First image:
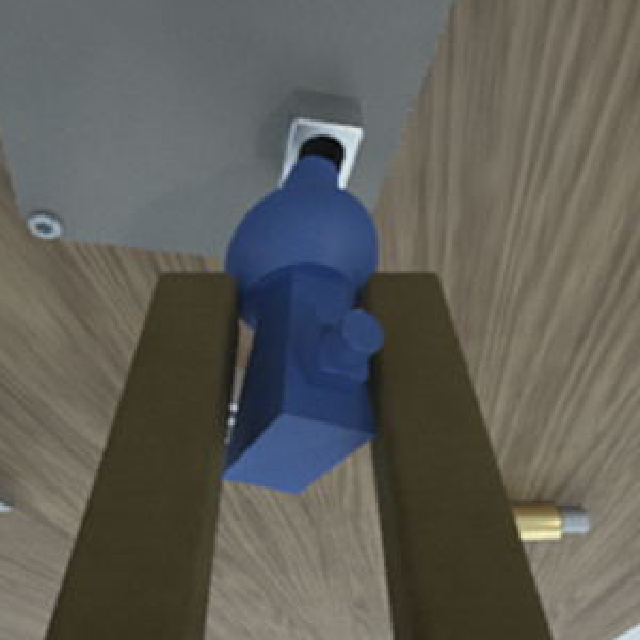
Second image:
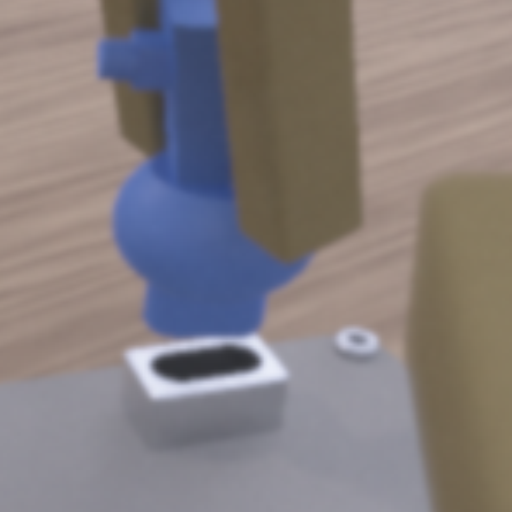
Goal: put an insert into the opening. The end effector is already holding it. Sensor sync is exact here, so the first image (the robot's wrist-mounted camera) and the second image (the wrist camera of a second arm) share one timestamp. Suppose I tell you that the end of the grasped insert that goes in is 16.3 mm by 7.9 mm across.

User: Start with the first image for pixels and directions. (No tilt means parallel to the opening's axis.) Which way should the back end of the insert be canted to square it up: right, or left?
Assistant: It should be canted right.

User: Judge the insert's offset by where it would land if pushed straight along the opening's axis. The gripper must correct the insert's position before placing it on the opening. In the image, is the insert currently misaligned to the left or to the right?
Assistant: To the left

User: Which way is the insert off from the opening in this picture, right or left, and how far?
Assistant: Left, 2 mm

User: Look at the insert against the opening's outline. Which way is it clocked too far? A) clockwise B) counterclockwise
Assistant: A

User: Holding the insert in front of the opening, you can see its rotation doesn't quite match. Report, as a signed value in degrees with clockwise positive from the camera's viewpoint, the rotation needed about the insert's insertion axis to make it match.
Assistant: -13 degrees

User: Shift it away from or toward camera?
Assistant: Away

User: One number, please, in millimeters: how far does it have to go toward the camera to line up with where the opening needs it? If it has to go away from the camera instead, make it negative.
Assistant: -4 mm

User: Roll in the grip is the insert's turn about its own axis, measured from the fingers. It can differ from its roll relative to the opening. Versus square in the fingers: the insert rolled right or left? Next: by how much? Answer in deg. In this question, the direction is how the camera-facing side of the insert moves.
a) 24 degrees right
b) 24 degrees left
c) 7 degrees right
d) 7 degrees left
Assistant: a
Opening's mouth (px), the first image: [316, 173]
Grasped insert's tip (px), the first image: [302, 192]
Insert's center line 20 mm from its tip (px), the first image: [298, 289]
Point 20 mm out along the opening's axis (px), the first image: [320, 258]
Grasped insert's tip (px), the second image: [202, 323]
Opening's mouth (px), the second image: [206, 362]
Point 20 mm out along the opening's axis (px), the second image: [221, 235]
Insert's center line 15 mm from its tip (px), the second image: [217, 226]
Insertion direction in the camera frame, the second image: [-0.08, 0.87, 0.48]
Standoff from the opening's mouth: 9 mm
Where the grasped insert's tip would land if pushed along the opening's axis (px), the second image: [195, 378]
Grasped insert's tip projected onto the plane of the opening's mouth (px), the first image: [302, 157]

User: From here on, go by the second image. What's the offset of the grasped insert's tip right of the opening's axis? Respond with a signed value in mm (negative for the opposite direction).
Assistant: -1

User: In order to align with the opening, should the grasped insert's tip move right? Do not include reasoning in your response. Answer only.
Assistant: Yes

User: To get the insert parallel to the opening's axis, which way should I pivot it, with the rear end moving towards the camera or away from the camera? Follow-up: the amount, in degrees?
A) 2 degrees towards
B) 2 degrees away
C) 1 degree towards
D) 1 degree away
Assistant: B

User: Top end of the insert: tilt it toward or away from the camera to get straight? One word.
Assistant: away
